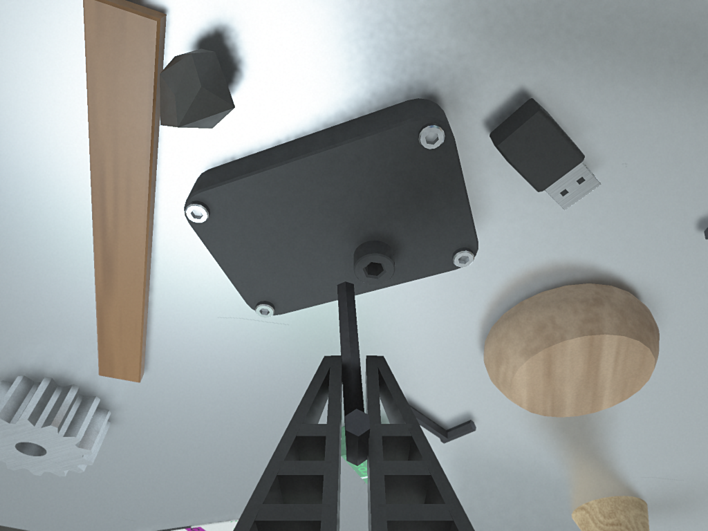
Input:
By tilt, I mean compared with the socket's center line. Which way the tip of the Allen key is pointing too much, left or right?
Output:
It points too much to the left.
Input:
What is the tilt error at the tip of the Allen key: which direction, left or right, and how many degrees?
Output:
Left, 4°
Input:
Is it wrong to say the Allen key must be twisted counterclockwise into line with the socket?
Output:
No
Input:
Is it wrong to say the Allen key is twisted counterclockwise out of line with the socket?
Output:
Yes
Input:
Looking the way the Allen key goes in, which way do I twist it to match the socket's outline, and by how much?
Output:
Counterclockwise, 20°
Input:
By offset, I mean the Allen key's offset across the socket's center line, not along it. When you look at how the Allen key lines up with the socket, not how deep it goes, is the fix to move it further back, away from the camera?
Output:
Yes
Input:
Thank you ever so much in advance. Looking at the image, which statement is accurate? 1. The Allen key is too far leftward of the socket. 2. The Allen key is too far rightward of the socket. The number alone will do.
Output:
1
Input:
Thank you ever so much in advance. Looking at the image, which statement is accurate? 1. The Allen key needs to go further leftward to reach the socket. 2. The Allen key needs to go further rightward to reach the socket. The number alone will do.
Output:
2
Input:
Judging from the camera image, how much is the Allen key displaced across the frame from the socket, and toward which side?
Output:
8.4 mm toward the left
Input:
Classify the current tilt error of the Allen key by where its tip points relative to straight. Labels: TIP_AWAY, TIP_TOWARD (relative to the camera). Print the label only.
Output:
TIP_TOWARD
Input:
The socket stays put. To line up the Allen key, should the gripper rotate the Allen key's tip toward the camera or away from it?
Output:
Rotate the tip 10° away from the camera.
